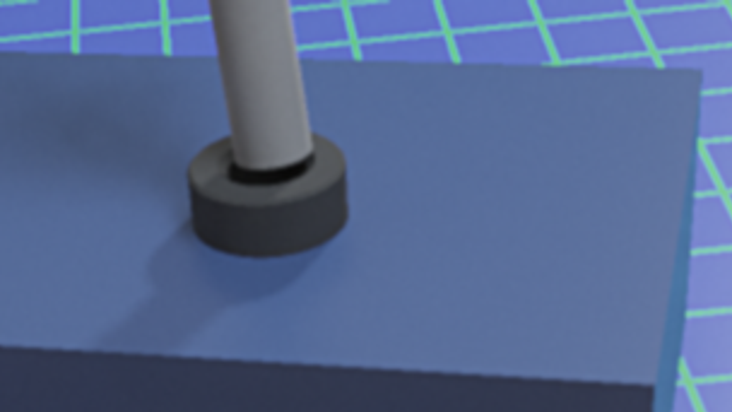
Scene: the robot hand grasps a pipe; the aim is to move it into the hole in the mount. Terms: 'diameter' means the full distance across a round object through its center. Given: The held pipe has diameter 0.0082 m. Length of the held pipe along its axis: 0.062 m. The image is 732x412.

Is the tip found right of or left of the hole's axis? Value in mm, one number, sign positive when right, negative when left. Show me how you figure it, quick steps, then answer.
Tip at (273, 153), hole at (266, 162)
Gap along the axis ≈ 0.8 mm
Pushed straight in, it lands at (274, 160)
Its miss has a component of 8.3 px right
Scale that way ≈ 9.42 px/mm
Offset = 8.3 / 9.42 = 0.9 mm
Final answer: 0.9

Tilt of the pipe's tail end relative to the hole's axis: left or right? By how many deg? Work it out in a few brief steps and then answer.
Tip at (273, 153)
10 mm back along its center line: (258, 61)
If it were straight, that would be at (266, 64)
The difference has a component of 8.4 px left
At about 9.7 px/mm, that's 8.4 / 9.7 = 0.9 mm
Its tail end leans asin(0.9 / 10) = 5° that way, so its tip points right
Final answer: Left, 5°

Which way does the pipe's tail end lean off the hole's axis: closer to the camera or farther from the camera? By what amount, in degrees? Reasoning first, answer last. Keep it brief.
If it were straight, the pipe would be seen about 63° from end-on
It's seen about 71° from end-on
Its tail end leans 71 - 63 = 8° farther from the camera, so its tip points closer to the camera
Final answer: Farther, 8°

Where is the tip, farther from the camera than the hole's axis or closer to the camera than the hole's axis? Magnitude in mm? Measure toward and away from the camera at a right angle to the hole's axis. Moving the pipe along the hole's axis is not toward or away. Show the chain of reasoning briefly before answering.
Tip at (273, 153), hole at (266, 162)
Gap along the axis ≈ 0.8 mm
Pushed straight in, it lands at (274, 160)
Its miss has a component of 1.6 px farther from the camera
Scale that way ≈ 4.44 px/mm
Offset = 1.6 / 4.44 = 0.4 mm
Final answer: Farther, 0.4 mm
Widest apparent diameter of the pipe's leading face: 77 px
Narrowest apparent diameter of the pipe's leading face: 26 px
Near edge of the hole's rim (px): (267, 182)
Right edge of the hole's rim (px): (307, 159)
